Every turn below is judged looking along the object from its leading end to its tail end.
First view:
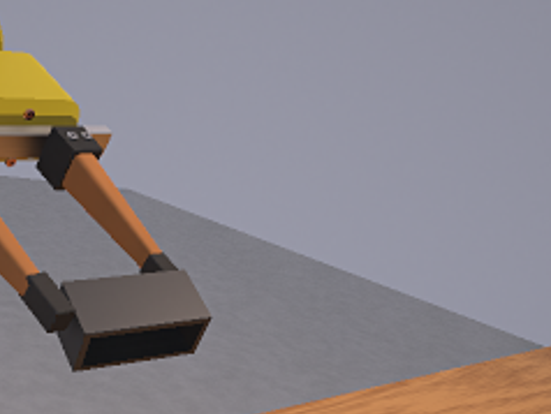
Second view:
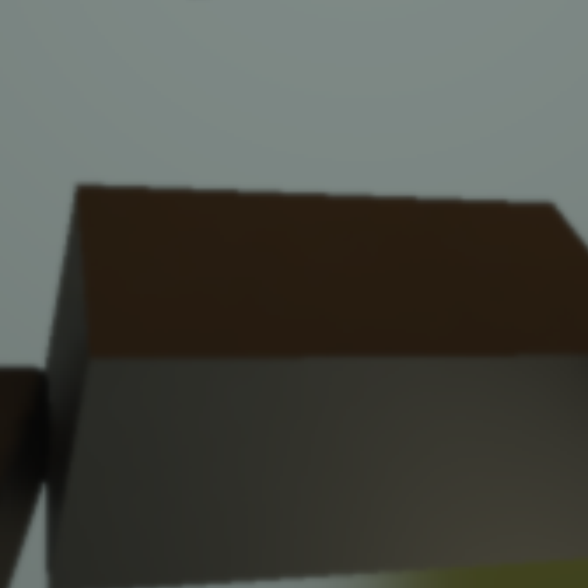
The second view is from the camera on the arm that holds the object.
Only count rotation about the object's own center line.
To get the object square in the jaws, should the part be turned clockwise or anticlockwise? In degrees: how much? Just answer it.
11.9° clockwise
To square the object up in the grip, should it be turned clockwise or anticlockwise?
clockwise
